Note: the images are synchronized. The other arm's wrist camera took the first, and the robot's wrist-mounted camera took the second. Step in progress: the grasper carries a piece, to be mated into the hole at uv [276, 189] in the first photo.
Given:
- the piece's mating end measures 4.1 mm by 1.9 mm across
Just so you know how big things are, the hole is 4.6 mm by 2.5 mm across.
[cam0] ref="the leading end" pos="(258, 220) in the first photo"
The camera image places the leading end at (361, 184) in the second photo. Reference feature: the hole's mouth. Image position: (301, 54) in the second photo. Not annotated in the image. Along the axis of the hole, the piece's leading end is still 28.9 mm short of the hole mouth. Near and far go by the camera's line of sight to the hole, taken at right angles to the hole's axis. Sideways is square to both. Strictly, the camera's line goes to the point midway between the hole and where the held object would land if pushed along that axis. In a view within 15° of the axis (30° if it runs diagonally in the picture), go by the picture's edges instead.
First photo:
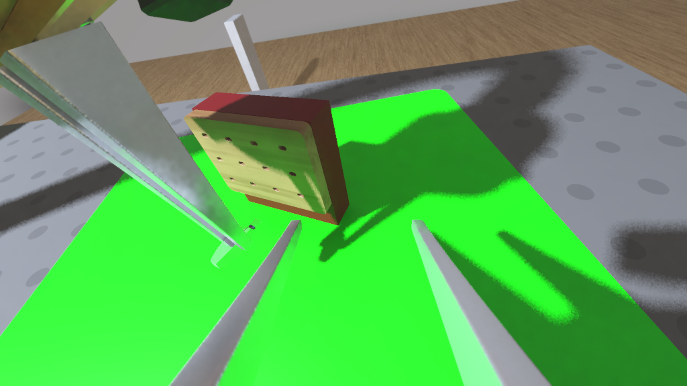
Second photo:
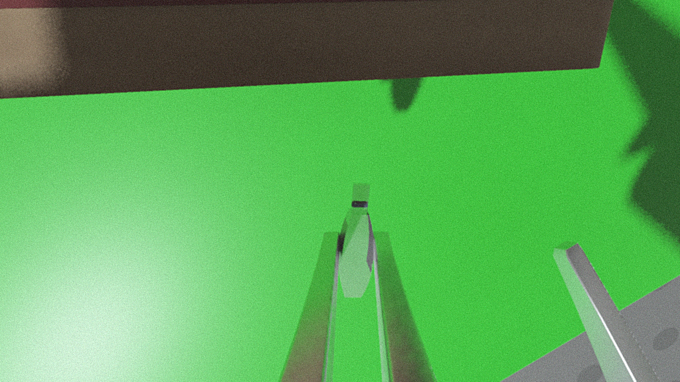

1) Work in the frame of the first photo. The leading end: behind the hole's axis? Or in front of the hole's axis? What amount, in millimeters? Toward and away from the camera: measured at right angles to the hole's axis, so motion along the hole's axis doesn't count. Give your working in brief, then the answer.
The first photo: leading end at (258, 220), hole at (276, 189)
The second photo: leading end at (361, 184), hole at (301, 54)
Let g be the gap along the axis, d the offset away from the first photo's camera, and s the offset to the right in the first photo
s ≈ 3.1 mm
In the first photo it looks 18.7 mm out along the axis: 0.88 g + 0.48 d = 18.7
In the second photo it looks 12.4 mm across the axis (right is positive): -0.74 d + 0.68 s = 12.4
Solving: g = 28.8 mm, d = -13.9 mm
=> In front, 13.9 mm
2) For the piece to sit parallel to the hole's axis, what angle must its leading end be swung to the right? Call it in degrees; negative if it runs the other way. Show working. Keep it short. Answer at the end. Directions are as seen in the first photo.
Leading end at (258, 220)
20 mm back along its center line: (230, 248)
If it were straight, that would be at (234, 251)
The difference has a component of 4.5 px to the left
At about 2.08 px/mm, that's 4.5 / 2.08 = 2.2 mm
Its tail end leans asin(2.2 / 20) = 6° that way, so its leading end points to the right
=> -6
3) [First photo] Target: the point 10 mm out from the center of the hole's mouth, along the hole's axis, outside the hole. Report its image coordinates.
(267, 200)
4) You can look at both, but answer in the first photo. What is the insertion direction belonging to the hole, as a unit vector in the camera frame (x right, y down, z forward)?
[0.40, -0.70, 0.59]
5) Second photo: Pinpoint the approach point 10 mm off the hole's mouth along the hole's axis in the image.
(304, 100)
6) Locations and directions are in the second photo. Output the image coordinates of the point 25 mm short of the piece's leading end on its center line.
(353, 277)
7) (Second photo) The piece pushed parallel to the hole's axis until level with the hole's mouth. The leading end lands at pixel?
(361, 55)
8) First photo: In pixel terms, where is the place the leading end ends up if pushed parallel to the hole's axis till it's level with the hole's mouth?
(287, 183)
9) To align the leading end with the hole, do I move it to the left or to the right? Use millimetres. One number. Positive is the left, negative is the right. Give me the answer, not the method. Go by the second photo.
12.8
